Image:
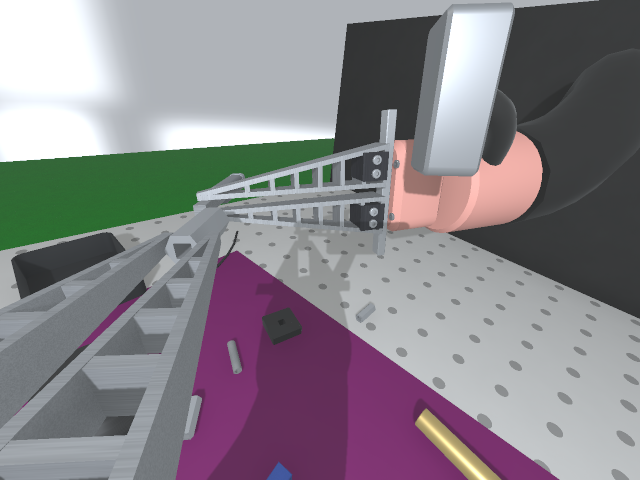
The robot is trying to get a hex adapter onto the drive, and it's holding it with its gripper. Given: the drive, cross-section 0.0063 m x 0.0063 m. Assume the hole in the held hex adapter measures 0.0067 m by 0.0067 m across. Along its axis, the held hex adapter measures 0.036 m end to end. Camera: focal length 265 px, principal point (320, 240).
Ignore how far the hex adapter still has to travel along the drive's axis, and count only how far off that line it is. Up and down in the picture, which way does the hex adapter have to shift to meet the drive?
Up
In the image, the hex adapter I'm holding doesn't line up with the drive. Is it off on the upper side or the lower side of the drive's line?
lower
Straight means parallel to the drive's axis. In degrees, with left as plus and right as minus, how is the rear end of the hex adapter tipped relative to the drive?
+2.5°
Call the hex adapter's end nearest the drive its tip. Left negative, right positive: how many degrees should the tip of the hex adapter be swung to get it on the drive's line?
-2.5°
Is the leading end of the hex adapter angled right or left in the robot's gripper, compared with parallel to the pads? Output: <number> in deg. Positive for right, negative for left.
1.5
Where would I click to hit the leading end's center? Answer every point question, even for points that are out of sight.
(215, 219)
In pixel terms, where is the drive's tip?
(200, 211)
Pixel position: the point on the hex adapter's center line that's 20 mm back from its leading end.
(199, 235)
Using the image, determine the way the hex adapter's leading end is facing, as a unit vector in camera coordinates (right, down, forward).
[-0.02, -0.41, 0.91]
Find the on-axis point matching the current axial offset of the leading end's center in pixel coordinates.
(197, 213)
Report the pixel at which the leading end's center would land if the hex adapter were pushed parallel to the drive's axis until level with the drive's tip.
(217, 217)
